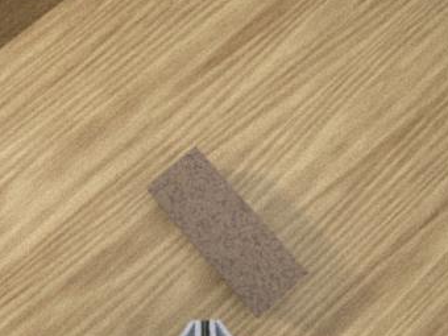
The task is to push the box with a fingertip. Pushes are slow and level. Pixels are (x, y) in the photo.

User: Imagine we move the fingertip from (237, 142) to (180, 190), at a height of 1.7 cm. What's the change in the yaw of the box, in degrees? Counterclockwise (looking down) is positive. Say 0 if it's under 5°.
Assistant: 41
